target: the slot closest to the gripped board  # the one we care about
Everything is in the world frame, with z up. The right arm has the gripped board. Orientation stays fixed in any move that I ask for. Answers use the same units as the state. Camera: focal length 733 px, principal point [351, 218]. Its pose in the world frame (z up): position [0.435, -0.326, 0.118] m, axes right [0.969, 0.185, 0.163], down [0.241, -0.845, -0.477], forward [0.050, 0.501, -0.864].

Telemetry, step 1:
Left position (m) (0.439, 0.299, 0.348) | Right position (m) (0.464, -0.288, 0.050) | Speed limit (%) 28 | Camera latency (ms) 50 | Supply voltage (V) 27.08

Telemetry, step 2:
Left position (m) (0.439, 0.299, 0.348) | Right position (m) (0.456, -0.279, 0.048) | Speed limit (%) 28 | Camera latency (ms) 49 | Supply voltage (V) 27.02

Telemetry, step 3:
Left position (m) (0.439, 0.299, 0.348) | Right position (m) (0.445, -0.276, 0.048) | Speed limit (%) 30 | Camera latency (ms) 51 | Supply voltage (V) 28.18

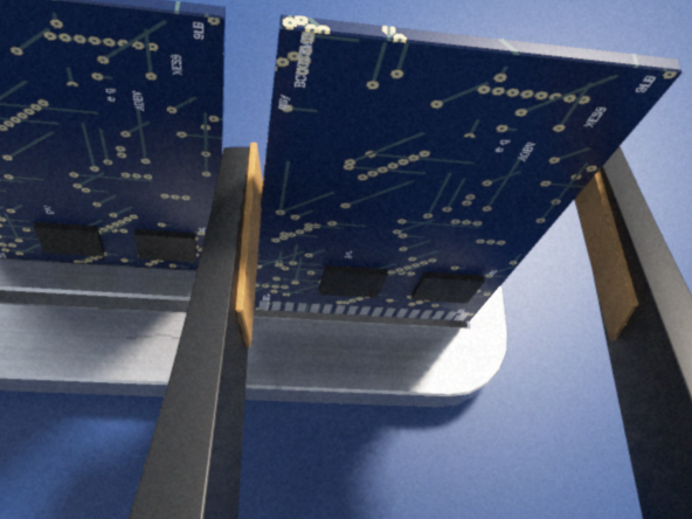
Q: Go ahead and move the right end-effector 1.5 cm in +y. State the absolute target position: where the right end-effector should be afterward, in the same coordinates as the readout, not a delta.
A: (0.445, -0.261, 0.048)
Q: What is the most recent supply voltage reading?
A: 28.18 V
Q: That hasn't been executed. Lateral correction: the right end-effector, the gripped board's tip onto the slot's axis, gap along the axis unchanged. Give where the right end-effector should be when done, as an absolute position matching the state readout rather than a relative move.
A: (0.445, -0.276, 0.048)
